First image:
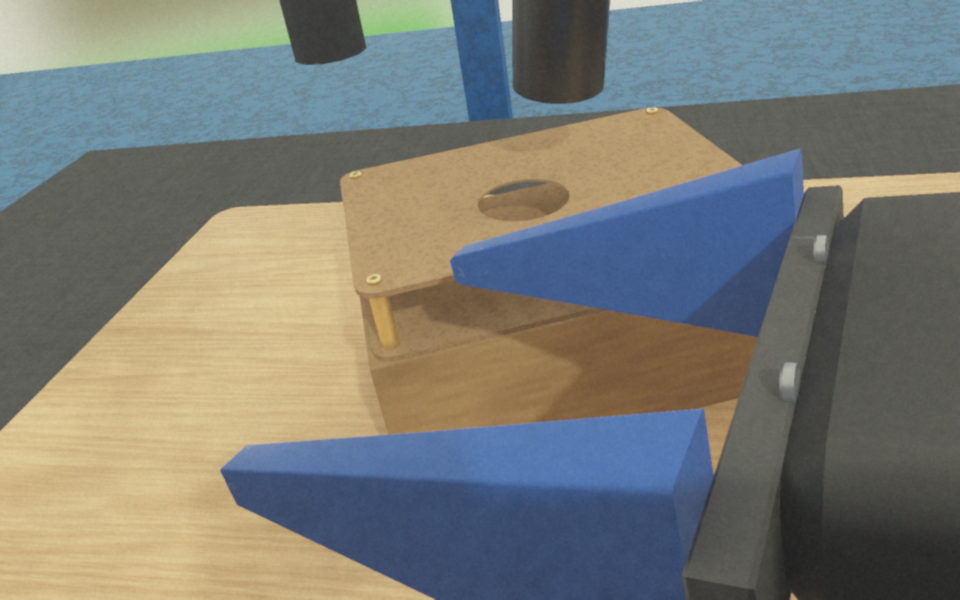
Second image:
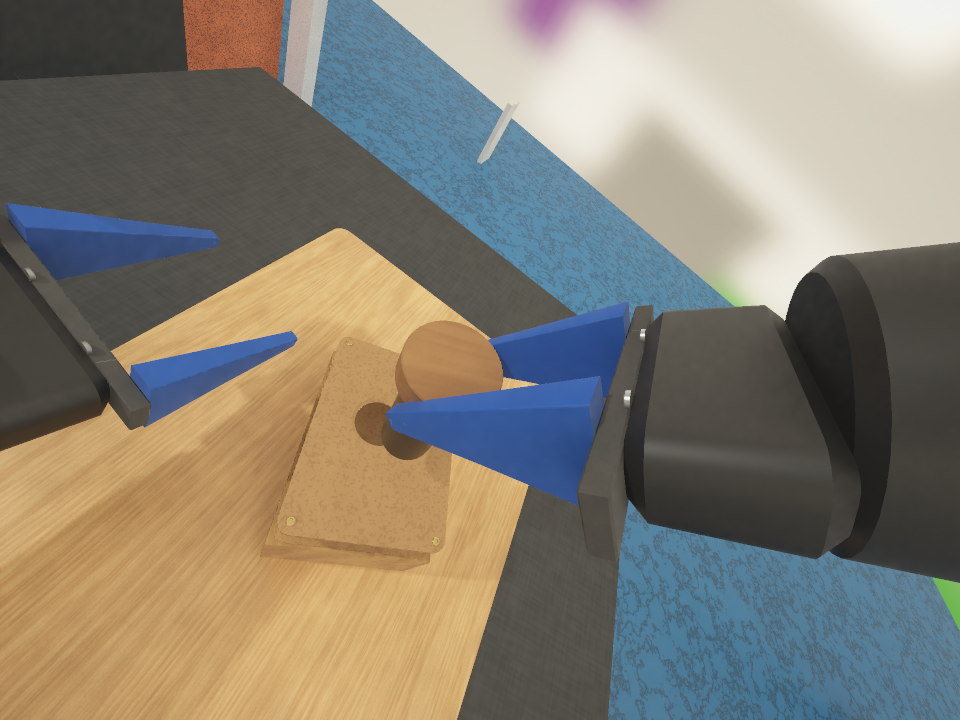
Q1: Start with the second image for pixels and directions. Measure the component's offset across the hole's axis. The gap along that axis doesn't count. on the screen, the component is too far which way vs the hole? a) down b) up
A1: a

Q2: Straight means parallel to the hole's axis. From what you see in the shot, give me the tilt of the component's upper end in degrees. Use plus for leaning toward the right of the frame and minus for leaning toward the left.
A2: -7°

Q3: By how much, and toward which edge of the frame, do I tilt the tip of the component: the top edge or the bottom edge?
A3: 5° toward the bottom edge

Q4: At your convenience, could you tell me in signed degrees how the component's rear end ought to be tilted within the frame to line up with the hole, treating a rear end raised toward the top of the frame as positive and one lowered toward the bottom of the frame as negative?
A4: +5°

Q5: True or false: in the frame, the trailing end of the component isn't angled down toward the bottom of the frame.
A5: False

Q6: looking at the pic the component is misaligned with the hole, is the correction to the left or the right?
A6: to the left

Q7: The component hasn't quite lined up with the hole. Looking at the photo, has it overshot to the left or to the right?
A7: It has overshot to the right.

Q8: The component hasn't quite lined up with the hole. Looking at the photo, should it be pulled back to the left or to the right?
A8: It should be pulled back to the left.
